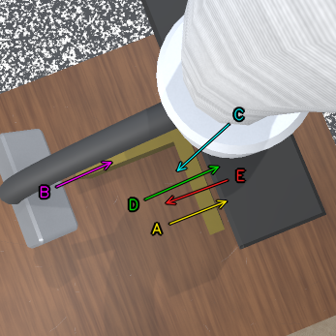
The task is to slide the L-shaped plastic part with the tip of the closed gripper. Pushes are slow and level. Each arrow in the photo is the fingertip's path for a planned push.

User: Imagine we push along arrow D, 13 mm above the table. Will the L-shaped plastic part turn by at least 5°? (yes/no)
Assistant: yes
